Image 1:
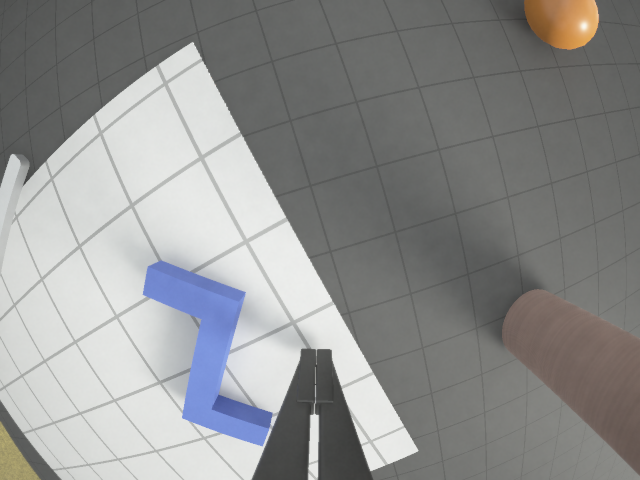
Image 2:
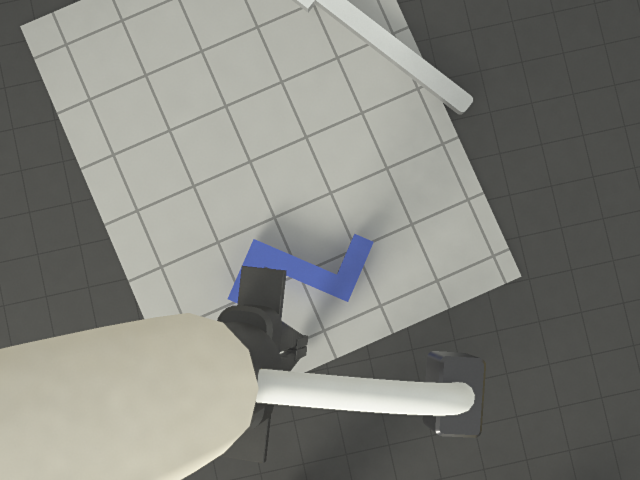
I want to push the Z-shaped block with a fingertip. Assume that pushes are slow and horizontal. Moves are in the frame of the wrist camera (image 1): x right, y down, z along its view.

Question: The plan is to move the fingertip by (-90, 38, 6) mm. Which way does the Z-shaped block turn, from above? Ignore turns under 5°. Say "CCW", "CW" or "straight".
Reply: CW

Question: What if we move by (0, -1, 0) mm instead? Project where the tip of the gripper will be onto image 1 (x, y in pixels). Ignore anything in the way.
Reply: (316, 353)
